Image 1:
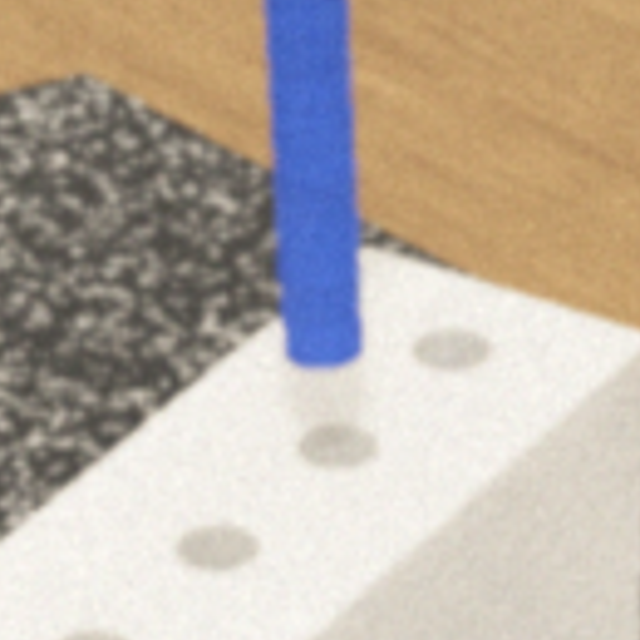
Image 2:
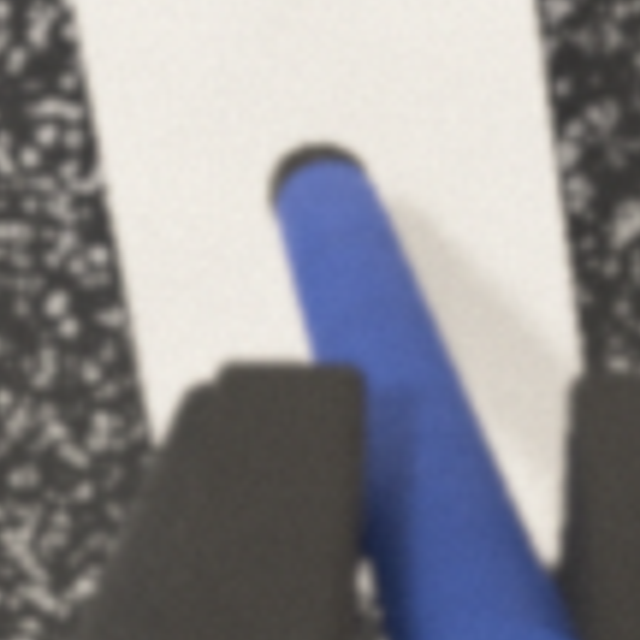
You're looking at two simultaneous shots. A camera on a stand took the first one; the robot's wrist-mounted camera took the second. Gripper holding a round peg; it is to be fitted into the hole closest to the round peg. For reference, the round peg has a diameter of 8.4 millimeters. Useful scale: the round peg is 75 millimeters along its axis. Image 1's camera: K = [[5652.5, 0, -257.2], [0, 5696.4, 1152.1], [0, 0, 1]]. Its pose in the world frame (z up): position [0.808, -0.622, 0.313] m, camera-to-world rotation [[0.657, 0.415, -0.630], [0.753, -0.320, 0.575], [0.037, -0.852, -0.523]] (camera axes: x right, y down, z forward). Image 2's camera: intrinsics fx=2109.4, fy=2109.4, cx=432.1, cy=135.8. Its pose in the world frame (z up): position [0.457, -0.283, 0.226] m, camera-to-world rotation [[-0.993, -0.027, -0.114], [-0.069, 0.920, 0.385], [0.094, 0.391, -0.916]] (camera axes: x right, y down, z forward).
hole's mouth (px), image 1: [337, 446]
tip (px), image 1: [323, 350]
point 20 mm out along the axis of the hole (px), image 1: [337, 279]
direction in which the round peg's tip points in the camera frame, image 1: [0.11, 0.81, 0.58]
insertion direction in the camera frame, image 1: [0.07, 0.77, 0.63]
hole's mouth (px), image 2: [319, 193]
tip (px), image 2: [330, 215]
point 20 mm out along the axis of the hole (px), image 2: [325, 263]
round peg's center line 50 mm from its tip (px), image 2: [422, 479]
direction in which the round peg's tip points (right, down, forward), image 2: [-0.15, -0.25, 0.96]
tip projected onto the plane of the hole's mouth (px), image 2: [326, 175]
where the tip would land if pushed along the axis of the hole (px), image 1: [324, 450]
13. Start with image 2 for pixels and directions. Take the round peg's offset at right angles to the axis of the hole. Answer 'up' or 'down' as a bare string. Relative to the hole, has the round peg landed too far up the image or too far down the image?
up
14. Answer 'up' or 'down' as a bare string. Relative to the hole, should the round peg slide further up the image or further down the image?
down
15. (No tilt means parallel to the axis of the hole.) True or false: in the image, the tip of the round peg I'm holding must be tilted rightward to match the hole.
True
